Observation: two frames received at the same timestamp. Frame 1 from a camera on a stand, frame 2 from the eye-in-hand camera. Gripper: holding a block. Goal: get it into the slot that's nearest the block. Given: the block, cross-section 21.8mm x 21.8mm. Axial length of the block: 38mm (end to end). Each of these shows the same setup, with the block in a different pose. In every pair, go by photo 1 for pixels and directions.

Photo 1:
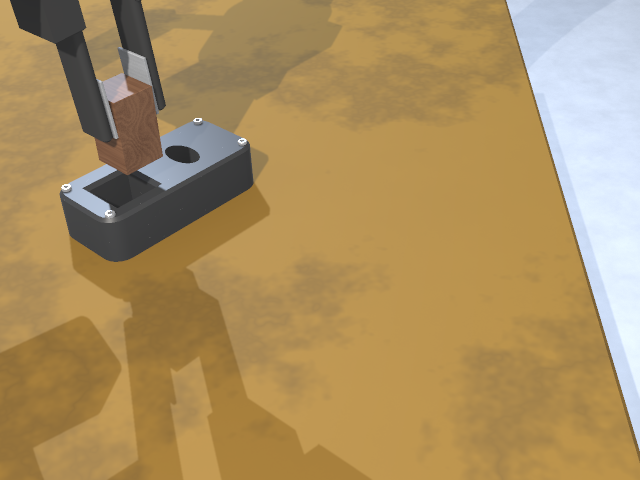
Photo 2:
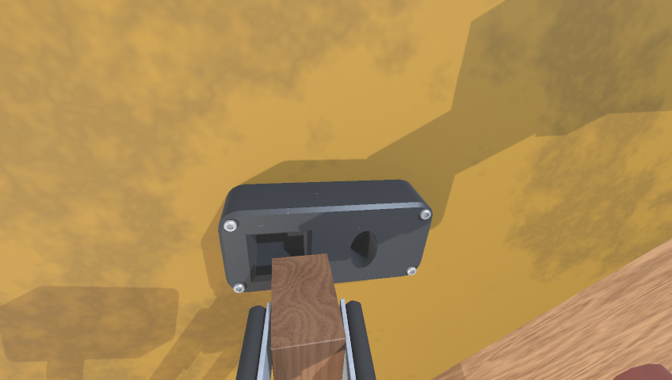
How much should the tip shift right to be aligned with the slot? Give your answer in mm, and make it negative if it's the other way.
-7

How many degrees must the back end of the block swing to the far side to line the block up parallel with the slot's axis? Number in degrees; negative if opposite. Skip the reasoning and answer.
0

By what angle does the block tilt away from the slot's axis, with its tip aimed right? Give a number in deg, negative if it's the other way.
0

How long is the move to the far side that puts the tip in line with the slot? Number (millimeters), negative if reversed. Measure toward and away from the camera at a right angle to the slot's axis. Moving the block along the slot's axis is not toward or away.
-4

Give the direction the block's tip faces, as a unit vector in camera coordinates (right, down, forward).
[0.04, 0.80, 0.59]

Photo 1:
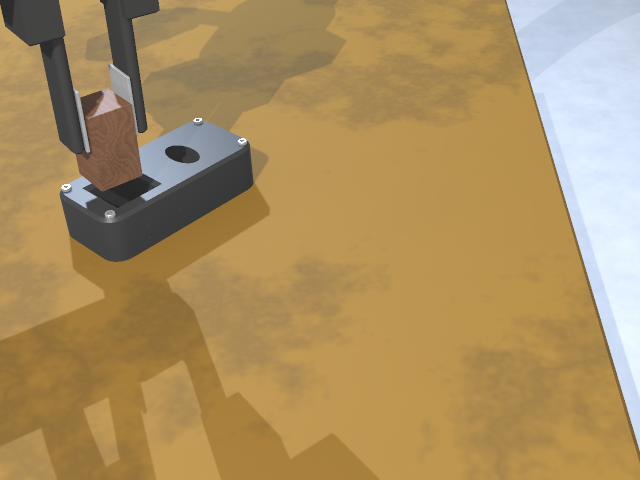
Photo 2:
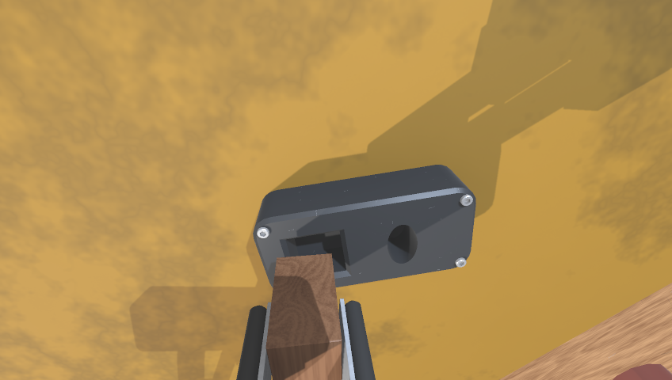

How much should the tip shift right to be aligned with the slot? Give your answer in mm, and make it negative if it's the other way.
+4

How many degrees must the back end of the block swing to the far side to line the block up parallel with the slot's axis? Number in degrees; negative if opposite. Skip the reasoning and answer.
-1

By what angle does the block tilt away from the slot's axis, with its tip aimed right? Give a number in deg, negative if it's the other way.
-1

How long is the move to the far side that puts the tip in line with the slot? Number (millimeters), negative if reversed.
+3

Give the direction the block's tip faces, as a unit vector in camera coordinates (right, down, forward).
[0.02, 0.82, 0.58]
